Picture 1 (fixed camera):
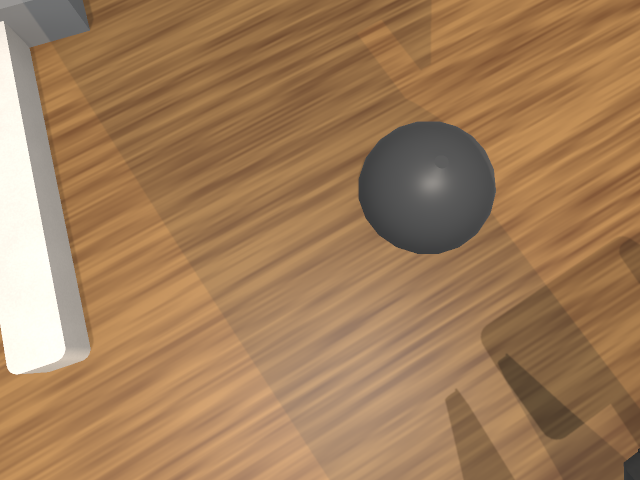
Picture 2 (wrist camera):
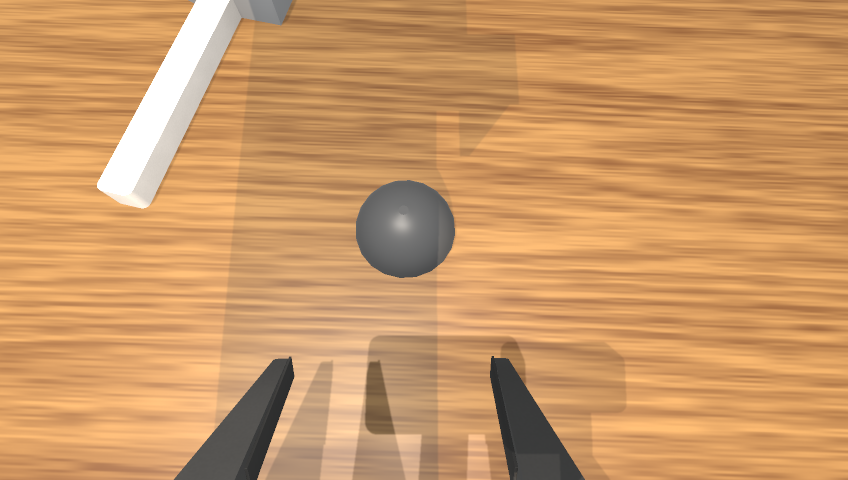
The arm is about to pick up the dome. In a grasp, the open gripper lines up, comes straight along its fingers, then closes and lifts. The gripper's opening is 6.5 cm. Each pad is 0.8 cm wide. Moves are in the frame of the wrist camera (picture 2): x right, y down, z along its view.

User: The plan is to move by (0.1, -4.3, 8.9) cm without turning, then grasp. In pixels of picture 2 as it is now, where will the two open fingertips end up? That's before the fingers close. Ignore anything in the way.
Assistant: (343, 236) and (466, 236)

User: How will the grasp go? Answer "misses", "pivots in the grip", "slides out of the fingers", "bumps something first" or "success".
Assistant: slides out of the fingers

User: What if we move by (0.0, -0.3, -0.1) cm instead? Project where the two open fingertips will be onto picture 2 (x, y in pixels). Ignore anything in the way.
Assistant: (292, 359) and (491, 358)

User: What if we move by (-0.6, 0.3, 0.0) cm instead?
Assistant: (275, 377) and (472, 376)

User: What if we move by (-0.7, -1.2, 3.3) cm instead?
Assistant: (300, 313) and (462, 313)

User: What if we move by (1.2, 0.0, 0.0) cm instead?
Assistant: (330, 366) and (528, 365)
